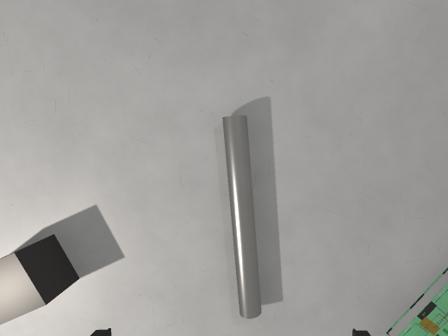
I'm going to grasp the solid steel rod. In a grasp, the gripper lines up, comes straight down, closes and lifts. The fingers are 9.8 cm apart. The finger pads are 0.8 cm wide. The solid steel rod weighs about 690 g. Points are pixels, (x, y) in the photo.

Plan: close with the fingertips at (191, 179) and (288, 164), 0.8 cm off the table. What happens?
It swings in the fingers, since they grip too far from its center of mass.
